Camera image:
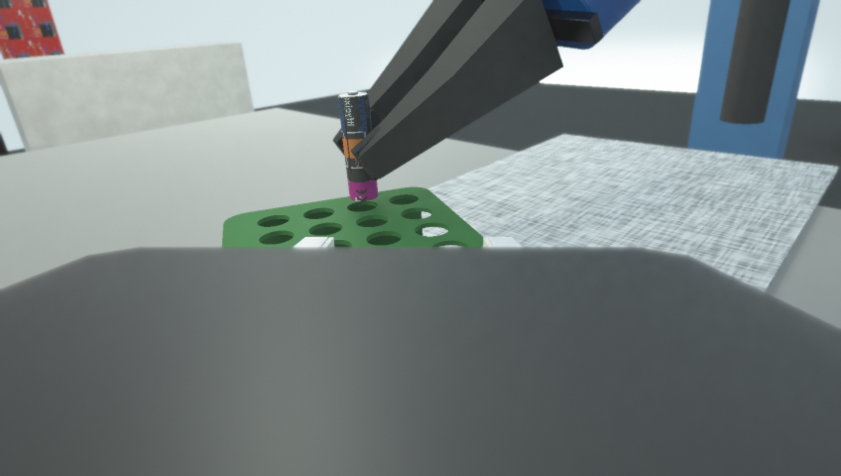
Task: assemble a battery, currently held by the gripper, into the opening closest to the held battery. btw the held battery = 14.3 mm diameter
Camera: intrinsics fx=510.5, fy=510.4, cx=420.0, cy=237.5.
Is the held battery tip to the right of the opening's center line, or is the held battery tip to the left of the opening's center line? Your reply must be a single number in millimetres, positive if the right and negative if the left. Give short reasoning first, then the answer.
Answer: Tip at x=364, y=197, opening at x=362, y=206
Gap along the axis ≈ 4.6 mm
Pushed straight in, it lands at x=365, y=205
Its miss has a component of 2.9 px to the right
Scale that way ≈ 2.0 px/mm
Offset = 2.9 / 2.0 = 1.4 mm
Final answer: 1.4

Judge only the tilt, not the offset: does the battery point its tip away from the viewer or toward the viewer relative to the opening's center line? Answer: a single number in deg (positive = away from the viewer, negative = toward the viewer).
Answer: 0

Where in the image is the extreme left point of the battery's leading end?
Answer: x=349, y=198

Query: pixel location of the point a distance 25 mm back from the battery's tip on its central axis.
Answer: x=358, y=147

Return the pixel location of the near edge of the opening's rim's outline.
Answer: x=362, y=211

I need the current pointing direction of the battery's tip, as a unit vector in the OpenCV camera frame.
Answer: [0.06, 0.91, 0.40]

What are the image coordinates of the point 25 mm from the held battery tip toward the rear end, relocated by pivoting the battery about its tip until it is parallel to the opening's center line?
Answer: x=358, y=147

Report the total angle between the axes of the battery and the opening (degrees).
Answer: 0°
